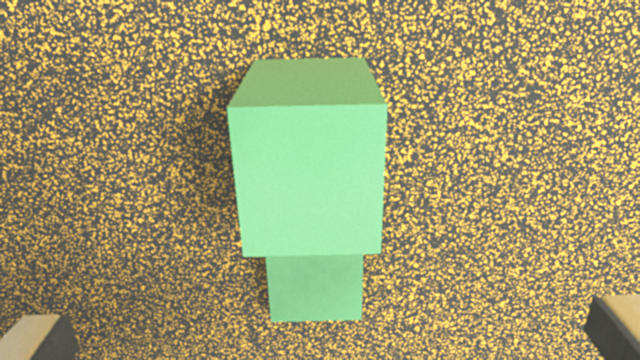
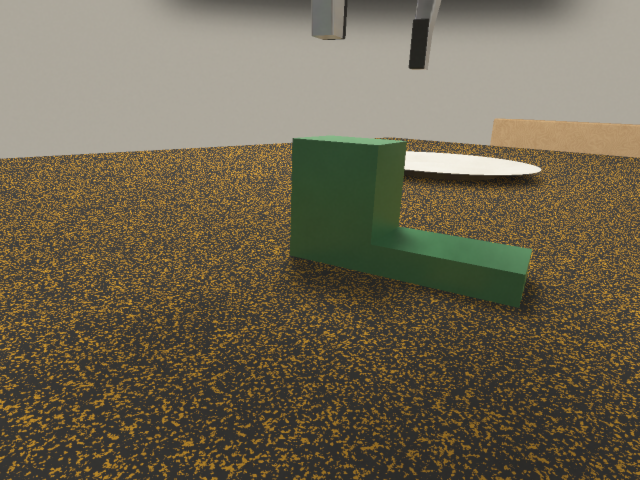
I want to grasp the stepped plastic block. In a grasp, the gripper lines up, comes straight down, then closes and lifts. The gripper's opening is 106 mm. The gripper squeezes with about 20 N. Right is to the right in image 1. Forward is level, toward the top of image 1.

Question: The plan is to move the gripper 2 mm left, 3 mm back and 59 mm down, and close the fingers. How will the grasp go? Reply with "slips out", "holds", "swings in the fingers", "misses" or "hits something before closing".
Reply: holds
